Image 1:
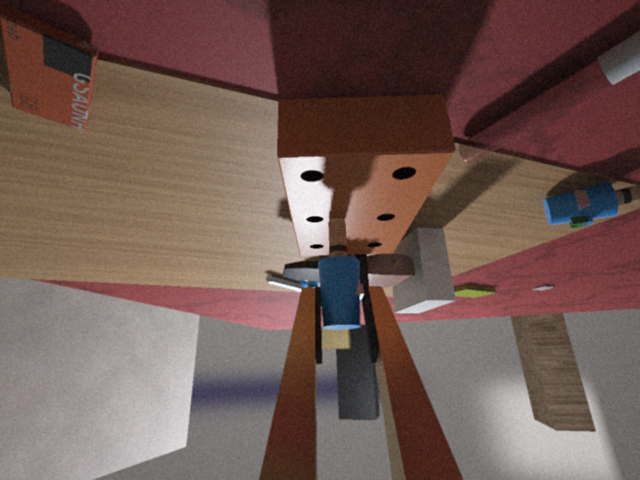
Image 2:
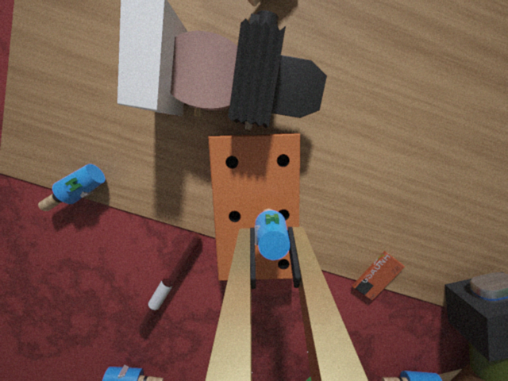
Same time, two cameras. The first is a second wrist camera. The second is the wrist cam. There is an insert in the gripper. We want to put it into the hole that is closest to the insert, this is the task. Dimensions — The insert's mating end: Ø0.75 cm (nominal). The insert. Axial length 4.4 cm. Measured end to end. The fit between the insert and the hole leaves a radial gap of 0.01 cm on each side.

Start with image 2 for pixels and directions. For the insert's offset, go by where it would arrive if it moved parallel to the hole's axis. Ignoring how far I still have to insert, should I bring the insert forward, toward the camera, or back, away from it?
I should bring it back.
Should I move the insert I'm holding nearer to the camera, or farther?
I should move it farther.
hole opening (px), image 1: (314, 219)
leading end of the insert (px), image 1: (336, 221)
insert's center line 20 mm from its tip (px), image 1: (338, 266)
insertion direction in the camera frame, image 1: [-0.02, -0.94, 0.35]
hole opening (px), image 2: (283, 215)
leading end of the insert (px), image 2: (268, 214)
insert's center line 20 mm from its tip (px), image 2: (270, 226)
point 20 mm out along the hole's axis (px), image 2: (287, 226)
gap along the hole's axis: 0.8 mm
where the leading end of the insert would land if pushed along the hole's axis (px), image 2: (268, 213)
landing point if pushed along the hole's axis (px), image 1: (336, 219)
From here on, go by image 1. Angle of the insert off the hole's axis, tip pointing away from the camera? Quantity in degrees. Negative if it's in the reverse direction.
0
